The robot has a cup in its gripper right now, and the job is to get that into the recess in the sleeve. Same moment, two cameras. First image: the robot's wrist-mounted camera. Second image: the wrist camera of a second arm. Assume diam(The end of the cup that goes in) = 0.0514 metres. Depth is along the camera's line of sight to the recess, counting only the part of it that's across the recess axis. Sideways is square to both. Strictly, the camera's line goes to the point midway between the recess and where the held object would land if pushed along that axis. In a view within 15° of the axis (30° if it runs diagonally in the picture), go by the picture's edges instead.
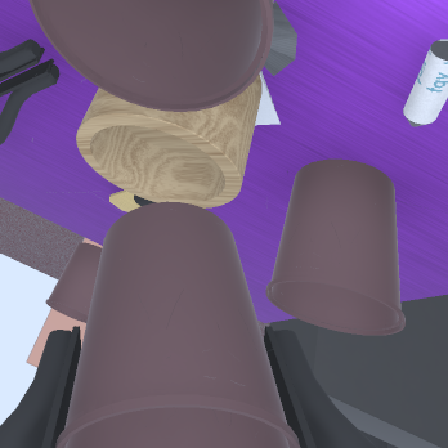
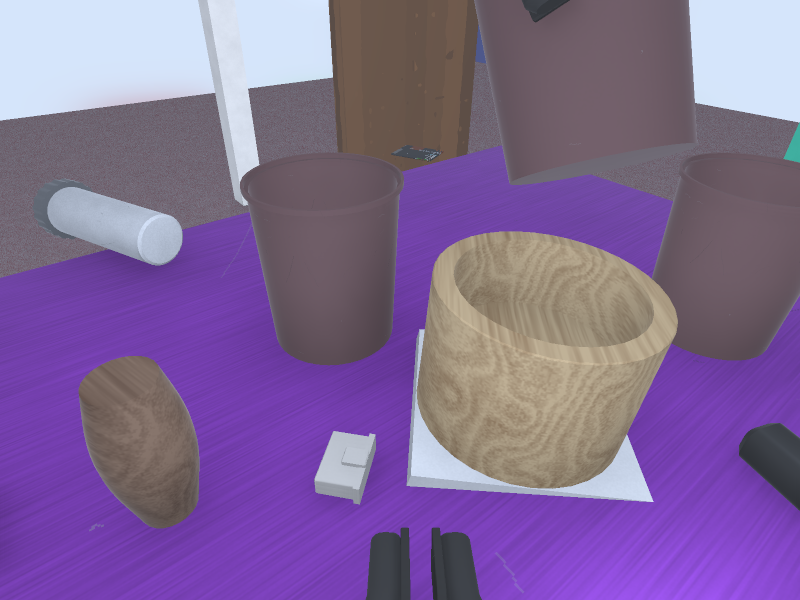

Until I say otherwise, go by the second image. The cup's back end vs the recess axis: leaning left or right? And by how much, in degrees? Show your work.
Leading end at (597, 166)
30 mm back along its center line: (583, 62)
If it were straight, that would be at (631, 55)
The difference has a component of 45.3 px left
At about 3.78 px/mm, that's 45.3 / 3.78 = 12.0 mm
Its back end leans asin(12.0 / 30) = 24° that way, so its leading end points right
Answer: 24° left
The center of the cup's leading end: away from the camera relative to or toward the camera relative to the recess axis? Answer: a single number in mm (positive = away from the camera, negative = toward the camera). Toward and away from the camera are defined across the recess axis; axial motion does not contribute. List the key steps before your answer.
The second image: leading end at (597, 166), recess at (550, 284)
The first image: leading end at (168, 253), recess at (155, 168)
Let g be the gap along the axis, d the offset away from the second image's camera, and s the offset to the right in the second image
s ≈ 3.1 mm
In the second image it looks 37.1 mm out along the axis: 0.87 g + 0.49 d - 0.01 s = 37.1
In the first image it looks 15.7 mm across the axis (right is positive): 0.95 d + 0.32 s = 15.7
Solving: g = 34.0 mm, d = 15.5 mm
Answer: 15.5
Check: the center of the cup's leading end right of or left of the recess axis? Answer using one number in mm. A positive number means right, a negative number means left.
3.1
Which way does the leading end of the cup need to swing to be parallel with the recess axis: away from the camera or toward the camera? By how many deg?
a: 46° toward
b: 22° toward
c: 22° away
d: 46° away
c
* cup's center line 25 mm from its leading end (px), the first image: (171, 309)
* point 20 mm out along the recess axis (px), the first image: (141, 209)
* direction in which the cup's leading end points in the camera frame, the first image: [0.00, -0.52, 0.86]
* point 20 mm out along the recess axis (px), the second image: (567, 226)
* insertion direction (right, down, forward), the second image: [-0.08, 0.82, 0.56]
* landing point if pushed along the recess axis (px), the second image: (567, 265)
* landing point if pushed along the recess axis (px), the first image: (191, 178)
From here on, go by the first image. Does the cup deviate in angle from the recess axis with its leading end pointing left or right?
left
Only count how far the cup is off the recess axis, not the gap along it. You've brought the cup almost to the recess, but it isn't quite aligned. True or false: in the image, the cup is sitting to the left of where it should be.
False
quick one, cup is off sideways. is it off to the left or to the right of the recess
to the right
